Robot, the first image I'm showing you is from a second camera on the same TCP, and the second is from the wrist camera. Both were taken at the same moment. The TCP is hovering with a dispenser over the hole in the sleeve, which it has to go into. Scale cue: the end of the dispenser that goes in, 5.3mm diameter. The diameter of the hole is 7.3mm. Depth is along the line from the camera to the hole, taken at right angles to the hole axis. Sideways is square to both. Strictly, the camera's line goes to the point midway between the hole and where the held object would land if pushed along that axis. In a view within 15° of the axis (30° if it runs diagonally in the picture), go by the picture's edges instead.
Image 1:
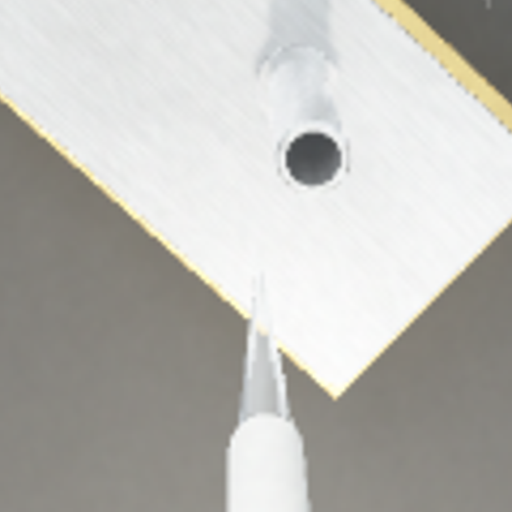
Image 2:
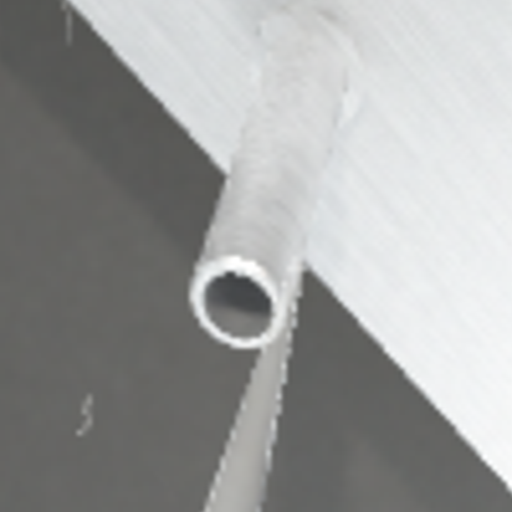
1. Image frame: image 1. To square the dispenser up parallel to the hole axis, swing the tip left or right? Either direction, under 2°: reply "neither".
neither
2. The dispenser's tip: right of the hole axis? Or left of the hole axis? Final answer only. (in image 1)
Left
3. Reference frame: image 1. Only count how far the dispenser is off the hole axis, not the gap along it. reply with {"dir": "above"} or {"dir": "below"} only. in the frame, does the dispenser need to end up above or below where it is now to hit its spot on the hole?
{"dir": "above"}
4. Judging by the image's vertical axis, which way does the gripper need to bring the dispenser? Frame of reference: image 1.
Up
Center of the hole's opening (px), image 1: (313, 158)
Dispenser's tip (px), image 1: (259, 274)
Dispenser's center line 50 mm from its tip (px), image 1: (265, 428)
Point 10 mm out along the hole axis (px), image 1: (317, 175)
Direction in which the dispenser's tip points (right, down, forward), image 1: [0.00, -0.24, 0.97]
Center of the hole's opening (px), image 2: (238, 306)
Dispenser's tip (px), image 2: (298, 264)
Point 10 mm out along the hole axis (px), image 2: (223, 358)
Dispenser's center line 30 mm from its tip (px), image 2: (251, 442)
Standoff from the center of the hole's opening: 11.2 mm
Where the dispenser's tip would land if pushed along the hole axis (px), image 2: (313, 206)
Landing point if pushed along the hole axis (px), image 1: (258, 250)
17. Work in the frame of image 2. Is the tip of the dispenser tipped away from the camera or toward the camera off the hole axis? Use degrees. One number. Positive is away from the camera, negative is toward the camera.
0
